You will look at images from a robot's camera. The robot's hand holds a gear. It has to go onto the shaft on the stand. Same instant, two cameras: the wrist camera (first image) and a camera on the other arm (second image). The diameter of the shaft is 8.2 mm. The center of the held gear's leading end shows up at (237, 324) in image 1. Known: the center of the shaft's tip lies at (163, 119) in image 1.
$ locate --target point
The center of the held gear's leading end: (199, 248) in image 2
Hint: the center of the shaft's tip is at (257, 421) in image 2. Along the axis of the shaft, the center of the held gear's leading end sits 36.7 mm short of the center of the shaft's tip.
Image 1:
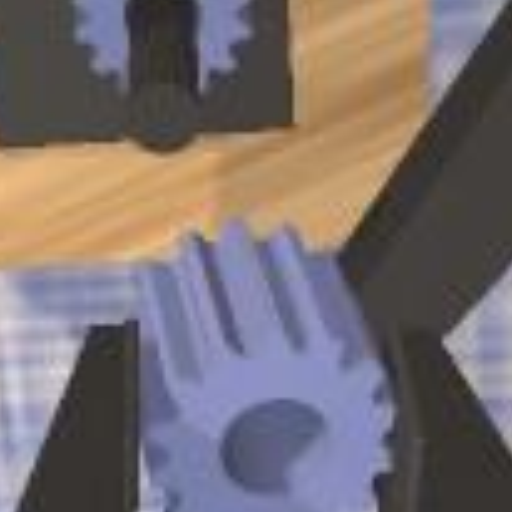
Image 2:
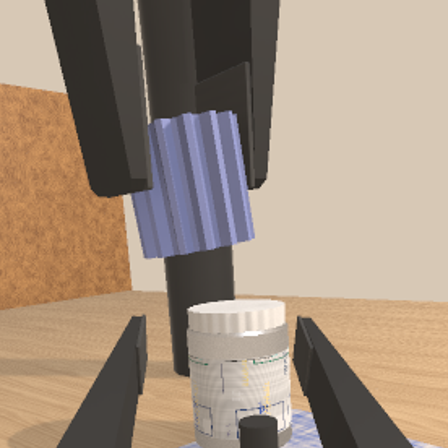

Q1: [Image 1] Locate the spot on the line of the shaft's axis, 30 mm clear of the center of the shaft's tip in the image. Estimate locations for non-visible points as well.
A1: (164, 226)
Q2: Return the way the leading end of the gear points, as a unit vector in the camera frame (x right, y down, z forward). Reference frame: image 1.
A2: [-0.15, -0.54, 0.83]
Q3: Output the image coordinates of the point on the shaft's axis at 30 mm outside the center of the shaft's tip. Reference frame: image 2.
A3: (250, 279)
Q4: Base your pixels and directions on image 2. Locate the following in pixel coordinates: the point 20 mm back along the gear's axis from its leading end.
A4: (180, 142)
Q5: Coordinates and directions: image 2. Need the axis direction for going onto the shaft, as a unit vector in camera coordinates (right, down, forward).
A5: [0.07, 0.97, 0.23]
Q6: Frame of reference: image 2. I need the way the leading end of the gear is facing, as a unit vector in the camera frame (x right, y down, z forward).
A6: [0.18, 0.95, 0.27]
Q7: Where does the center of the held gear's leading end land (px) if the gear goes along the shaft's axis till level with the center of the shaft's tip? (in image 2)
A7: (211, 421)
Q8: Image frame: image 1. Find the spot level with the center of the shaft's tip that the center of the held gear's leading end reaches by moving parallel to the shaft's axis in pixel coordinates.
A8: (225, 182)
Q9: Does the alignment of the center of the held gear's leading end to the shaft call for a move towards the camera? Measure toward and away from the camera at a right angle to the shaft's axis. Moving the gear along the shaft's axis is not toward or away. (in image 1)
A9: Yes
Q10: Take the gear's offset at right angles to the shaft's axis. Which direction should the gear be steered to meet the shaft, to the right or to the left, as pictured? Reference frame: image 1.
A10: It should be steered to the left.
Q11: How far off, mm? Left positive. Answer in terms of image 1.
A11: -6.5 mm
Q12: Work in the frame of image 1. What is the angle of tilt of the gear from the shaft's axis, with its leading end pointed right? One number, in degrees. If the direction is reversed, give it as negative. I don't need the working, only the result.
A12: -6
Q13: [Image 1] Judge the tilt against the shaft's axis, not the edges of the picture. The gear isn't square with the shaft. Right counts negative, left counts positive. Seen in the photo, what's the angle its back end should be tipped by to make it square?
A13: 6°
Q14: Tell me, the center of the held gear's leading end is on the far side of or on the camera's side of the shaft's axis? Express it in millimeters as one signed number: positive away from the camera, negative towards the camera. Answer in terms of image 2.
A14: 1.7
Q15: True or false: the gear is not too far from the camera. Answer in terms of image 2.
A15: False
